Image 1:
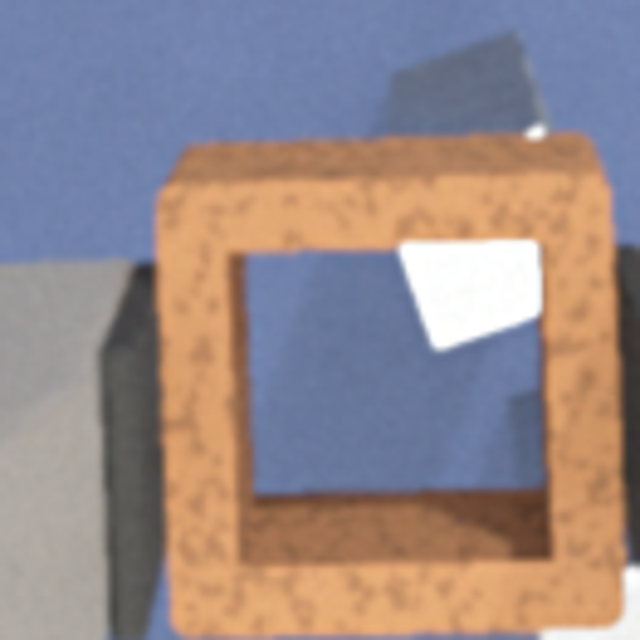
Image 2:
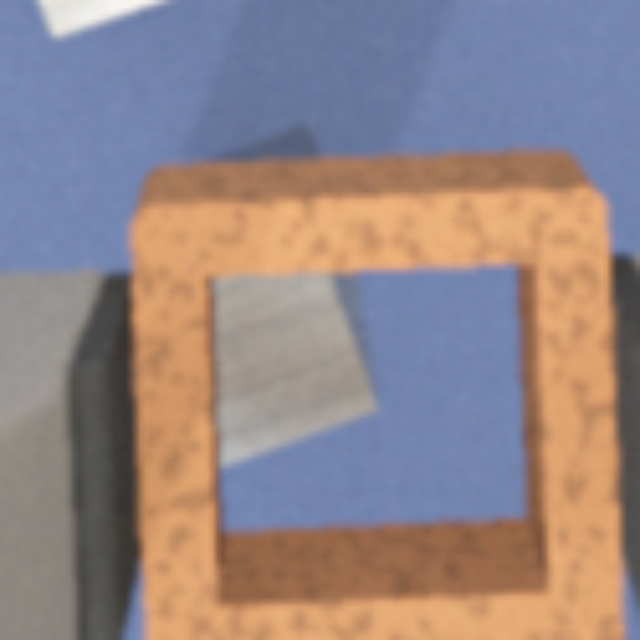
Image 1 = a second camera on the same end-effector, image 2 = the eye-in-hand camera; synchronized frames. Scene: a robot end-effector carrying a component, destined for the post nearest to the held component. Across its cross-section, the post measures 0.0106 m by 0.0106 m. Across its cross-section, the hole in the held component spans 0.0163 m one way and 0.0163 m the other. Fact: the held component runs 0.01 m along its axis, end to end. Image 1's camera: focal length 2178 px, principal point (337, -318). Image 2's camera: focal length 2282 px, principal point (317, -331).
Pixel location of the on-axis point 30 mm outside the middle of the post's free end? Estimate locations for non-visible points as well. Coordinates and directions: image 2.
(261, 542)
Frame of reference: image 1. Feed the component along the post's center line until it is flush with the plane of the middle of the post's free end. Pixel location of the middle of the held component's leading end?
(397, 281)
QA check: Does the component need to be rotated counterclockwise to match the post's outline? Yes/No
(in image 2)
Yes
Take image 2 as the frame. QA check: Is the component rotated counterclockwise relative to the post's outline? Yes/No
No
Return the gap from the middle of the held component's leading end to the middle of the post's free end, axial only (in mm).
13 mm
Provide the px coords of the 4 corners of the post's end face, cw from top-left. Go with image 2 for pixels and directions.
(149, 303), (318, 242), (378, 409), (209, 471)
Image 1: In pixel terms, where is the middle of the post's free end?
(489, 237)
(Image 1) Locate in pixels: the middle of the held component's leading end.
(393, 345)
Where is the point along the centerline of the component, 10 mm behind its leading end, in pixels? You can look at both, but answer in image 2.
(377, 432)
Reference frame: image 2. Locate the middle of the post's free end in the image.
(264, 356)
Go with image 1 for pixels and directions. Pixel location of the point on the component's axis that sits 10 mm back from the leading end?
(389, 404)
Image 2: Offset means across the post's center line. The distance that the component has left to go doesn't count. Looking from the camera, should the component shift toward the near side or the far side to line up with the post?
Far side
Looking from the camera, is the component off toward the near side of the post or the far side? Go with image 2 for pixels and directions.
Near side
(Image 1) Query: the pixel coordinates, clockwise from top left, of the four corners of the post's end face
(379, 184), (540, 128), (598, 290), (437, 346)
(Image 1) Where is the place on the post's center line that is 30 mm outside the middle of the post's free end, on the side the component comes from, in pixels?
(504, 396)
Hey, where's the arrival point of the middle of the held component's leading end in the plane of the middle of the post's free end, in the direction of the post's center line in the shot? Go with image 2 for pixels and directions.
(359, 309)
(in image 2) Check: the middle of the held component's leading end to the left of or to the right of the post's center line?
right
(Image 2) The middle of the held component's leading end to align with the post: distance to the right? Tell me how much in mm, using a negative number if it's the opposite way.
-6
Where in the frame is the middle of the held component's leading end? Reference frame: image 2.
(368, 373)
